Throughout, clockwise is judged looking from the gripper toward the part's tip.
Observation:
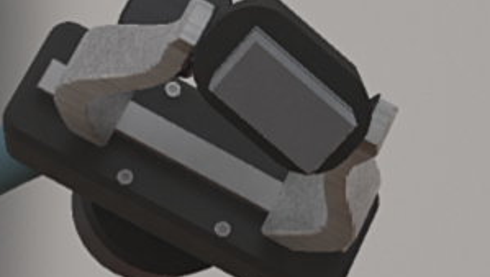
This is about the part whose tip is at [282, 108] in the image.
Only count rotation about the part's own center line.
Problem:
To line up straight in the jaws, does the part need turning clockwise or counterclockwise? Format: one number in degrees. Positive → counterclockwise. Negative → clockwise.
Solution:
-12
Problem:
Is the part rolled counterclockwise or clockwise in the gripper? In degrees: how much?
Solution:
counterclockwise, 12°
